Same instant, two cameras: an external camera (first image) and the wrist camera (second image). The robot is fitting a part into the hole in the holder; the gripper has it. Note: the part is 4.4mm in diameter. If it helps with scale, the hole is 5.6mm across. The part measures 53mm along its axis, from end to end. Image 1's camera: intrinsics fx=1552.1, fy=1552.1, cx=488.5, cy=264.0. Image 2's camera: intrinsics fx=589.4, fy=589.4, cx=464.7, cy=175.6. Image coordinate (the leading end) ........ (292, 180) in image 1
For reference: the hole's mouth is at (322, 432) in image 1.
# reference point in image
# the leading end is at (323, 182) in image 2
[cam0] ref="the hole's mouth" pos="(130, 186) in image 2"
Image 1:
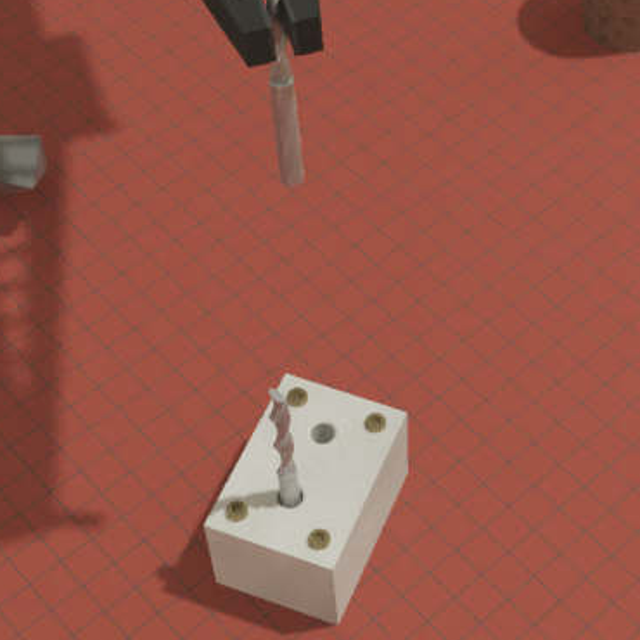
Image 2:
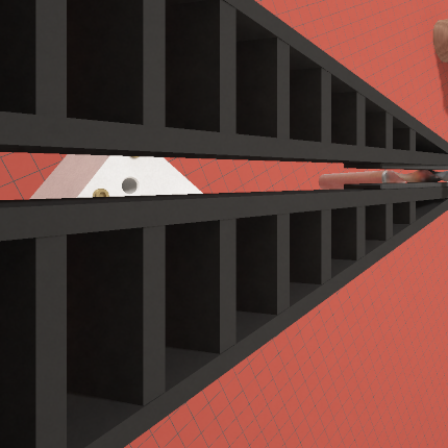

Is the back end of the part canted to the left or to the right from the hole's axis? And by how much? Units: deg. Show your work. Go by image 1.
Leading end at (292, 180)
30 mm back along its center line: (277, 50)
If it were straight, that would be at (280, 63)
The difference has a component of 1.8 px to the left
At about 5.87 px/mm, that's 1.8 / 5.87 = 0.3 mm
Its back end leans asin(0.3 / 30) = 1° that way, so its leading end points to the right
Answer: Left, 1°
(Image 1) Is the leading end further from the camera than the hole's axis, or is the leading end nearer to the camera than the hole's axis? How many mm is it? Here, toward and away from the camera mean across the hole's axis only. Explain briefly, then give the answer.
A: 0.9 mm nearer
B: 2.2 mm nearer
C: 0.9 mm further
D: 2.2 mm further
Image 1: leading end at (292, 180), hole at (322, 432)
Image 2: leading end at (323, 182), hole at (130, 186)
Let g be the gap along the axis, d the offset away from image 1's camera, and s the offset to the right in image 1
s ≈ -1.2 mm
In image 1 it looks 47.0 mm out along the axis: 0.54 g + 0.84 d = 47.0
In image 2 it looks 47.0 mm out along the axis: 0.56 g - 0.81 d + 0.17 s = 47.0
Solving: g = 85.6 mm, d = 0.9 mm
Answer: C
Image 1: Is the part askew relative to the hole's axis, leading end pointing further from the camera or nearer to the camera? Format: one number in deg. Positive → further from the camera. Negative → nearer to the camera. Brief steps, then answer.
If it were straight, the part would be seen about 42° from end-on
It's seen about 49° from end-on
Its back end leans 49 - 42 = 7° further from the camera, so its leading end points nearer to the camera
Answer: -7
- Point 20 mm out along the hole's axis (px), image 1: (317, 382)
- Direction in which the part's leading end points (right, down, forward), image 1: [0.00, 0.71, 0.70]
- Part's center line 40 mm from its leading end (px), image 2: (439, 175)
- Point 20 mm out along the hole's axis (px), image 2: (169, 184)
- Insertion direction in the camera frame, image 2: [-0.89, 0.03, 0.45]
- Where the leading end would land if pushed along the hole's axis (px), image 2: (127, 188)
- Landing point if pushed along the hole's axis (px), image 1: (317, 430)
